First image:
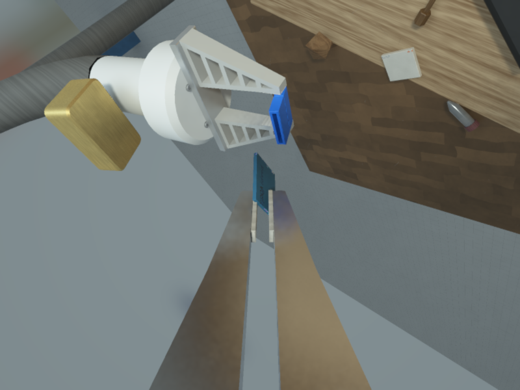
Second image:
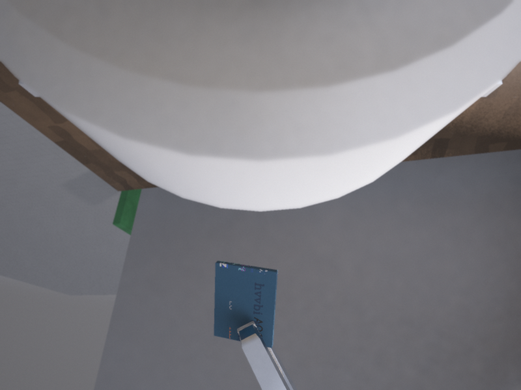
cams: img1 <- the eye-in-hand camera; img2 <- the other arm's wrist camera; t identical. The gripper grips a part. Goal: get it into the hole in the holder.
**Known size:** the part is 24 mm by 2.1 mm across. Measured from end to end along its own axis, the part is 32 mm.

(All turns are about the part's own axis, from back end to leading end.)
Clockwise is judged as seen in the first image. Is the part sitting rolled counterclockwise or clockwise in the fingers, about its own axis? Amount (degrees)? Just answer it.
Counterclockwise, 26°
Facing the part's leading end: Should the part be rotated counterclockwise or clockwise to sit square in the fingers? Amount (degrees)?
Counterclockwise, 26°
